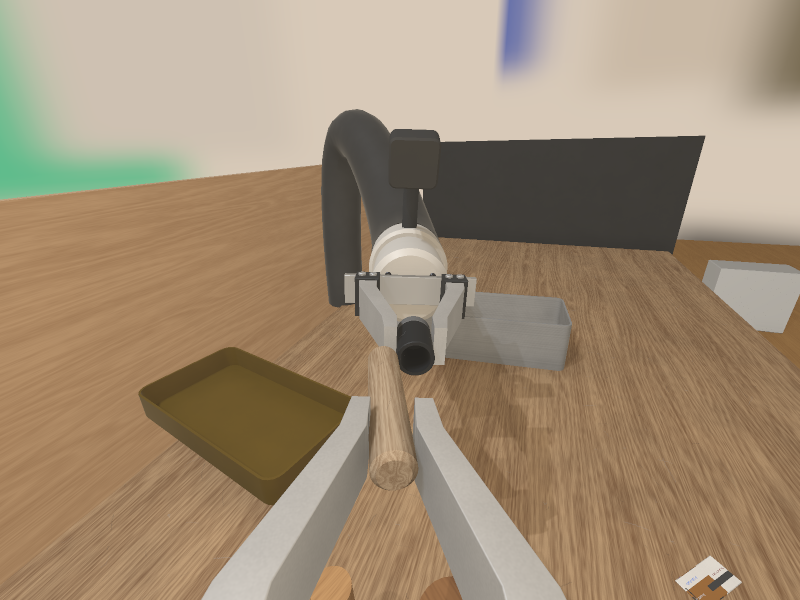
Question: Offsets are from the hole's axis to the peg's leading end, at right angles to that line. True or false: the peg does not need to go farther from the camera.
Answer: False
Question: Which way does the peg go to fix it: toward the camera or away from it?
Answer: Away from the camera, 1.0 mm.
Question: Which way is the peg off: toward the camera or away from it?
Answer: Toward the camera, 1.0 mm.
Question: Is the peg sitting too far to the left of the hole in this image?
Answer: Yes
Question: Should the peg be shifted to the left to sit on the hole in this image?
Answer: No
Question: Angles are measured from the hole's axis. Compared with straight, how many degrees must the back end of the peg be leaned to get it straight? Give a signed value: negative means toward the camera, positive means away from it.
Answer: +3°
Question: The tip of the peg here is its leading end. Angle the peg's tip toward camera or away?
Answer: toward
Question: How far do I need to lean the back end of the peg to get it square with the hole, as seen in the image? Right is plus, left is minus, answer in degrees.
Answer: -5°
